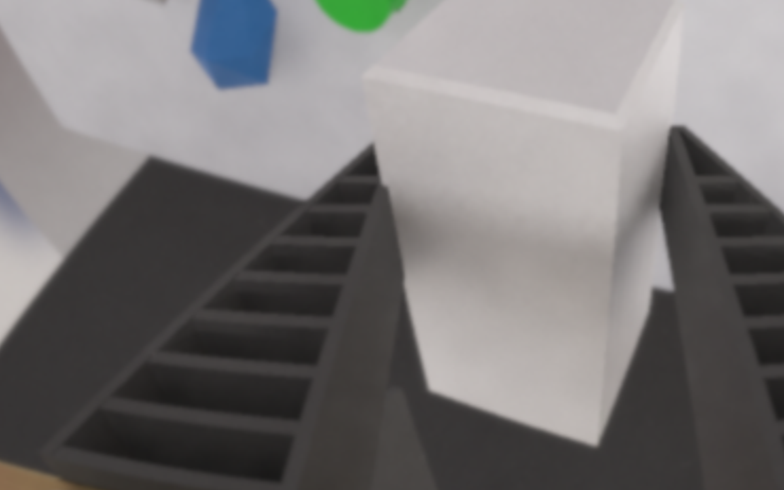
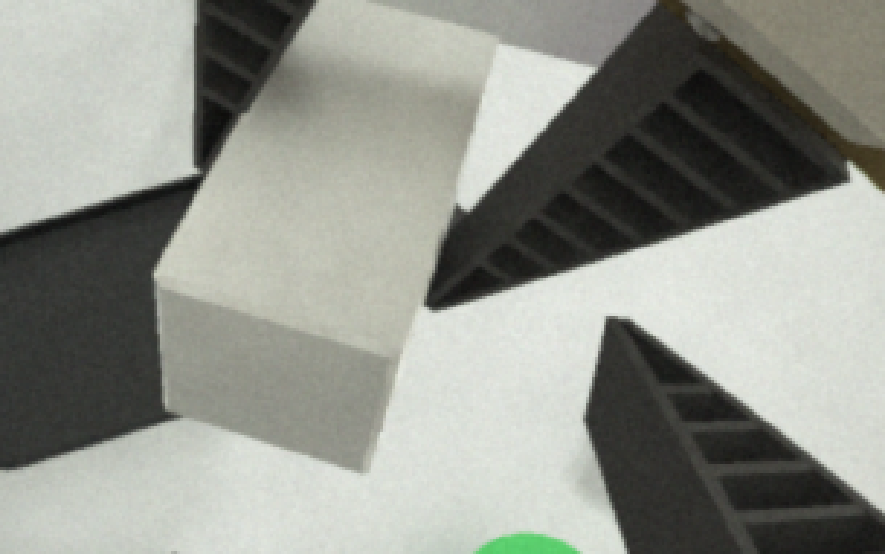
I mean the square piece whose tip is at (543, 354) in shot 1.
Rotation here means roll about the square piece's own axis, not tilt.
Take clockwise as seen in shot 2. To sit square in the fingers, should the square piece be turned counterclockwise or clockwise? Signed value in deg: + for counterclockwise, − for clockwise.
-22
